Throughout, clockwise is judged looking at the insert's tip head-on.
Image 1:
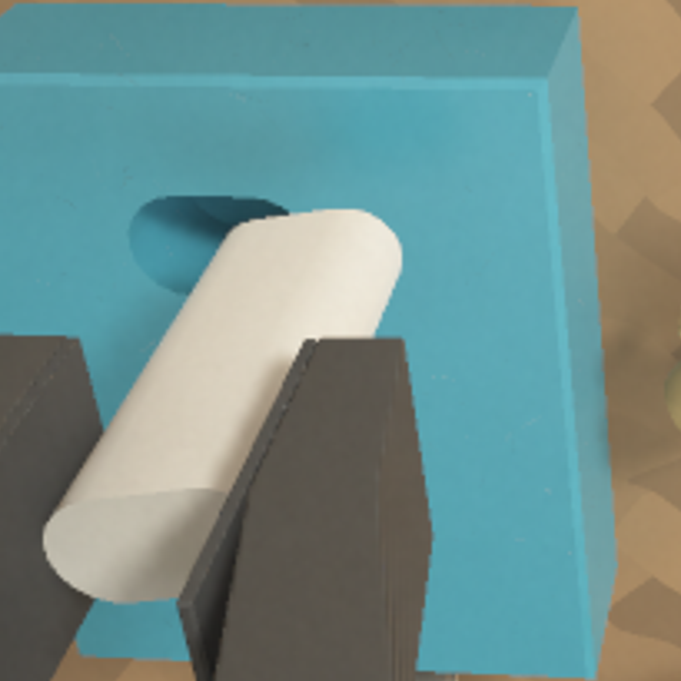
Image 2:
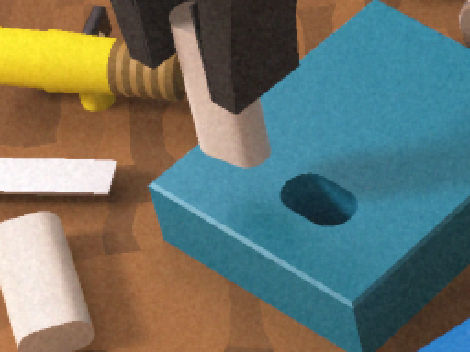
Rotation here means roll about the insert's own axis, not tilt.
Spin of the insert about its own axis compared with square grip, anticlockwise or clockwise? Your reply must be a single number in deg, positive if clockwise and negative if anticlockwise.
9
